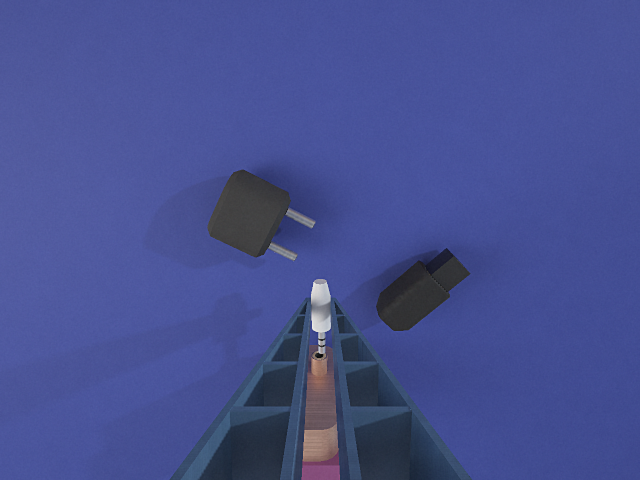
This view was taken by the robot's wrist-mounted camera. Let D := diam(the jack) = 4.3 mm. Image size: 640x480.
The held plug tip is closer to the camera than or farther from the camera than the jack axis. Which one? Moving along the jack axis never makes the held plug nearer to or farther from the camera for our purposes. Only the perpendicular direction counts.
closer
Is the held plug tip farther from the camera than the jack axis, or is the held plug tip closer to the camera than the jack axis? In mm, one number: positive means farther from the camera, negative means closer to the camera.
-1.3
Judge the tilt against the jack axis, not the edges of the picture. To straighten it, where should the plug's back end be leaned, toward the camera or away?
It should be leaned toward the camera.
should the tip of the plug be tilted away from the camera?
yes
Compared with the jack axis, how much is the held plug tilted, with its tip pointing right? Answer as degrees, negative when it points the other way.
1
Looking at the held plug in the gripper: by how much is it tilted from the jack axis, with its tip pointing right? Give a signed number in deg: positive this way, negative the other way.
1
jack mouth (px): (319,355)
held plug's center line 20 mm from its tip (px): (321,315)
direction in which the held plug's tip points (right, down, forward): [0.02, 0.95, 0.30]
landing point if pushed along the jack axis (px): (322,357)
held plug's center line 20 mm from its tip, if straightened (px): (322,316)
